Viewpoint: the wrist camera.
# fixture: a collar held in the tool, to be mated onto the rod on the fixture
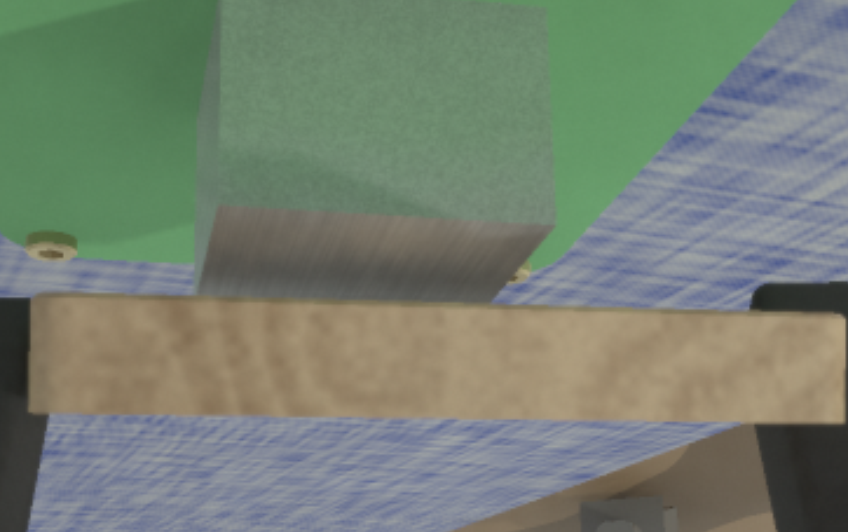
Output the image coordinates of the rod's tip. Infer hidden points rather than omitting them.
[361, 270]

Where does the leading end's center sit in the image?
[393, 318]

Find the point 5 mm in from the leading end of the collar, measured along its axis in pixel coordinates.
[391, 391]

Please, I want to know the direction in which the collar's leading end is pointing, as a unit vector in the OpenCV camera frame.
[0.02, -1.00, 0.02]

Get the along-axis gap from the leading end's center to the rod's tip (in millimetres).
7.2 mm

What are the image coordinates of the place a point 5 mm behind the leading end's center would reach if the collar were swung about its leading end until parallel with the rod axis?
[394, 388]

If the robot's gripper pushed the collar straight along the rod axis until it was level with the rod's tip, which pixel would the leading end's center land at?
[391, 221]

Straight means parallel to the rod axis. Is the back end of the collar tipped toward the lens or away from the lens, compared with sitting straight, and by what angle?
Away from the lens, 15°

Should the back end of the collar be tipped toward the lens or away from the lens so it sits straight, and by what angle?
Toward the lens, 15°

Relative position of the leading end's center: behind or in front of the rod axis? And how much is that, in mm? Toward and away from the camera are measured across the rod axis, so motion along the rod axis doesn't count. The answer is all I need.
In front, 10.5 mm

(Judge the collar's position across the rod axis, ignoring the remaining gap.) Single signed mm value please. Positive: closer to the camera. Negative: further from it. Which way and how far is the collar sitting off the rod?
10.5

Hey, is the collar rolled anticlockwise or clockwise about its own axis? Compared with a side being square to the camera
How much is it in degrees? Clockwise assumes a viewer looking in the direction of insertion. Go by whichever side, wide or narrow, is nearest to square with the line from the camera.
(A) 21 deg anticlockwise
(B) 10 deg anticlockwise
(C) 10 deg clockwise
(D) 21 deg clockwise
C

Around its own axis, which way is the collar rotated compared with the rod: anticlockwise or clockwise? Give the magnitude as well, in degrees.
Anticlockwise, 1 deg

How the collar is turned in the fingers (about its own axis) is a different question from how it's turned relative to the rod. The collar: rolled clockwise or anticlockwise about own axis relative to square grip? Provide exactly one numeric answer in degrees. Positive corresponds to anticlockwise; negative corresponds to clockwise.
-11
